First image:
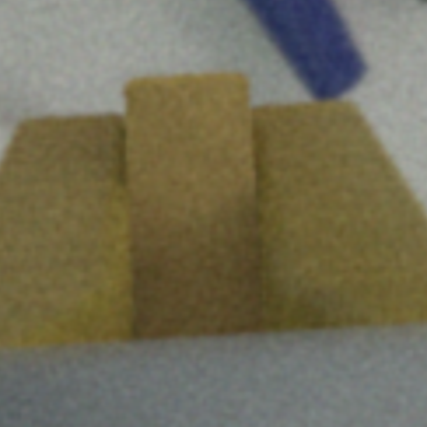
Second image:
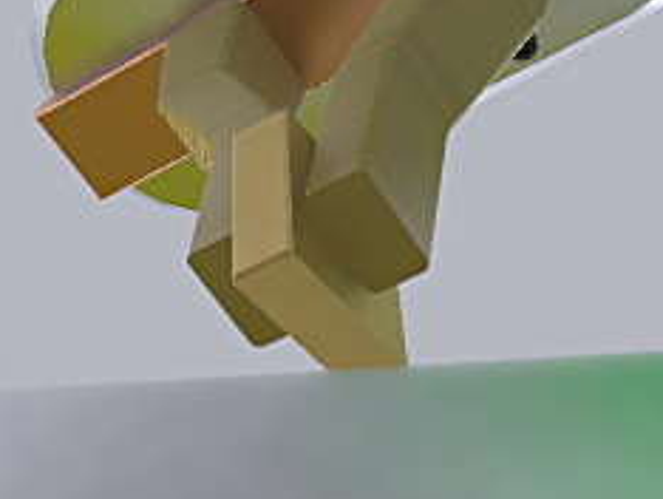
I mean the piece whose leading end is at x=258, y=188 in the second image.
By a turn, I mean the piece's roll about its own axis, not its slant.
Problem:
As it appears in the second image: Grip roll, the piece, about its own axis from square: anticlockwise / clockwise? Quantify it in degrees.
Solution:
0°
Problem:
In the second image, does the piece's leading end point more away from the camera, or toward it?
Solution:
toward
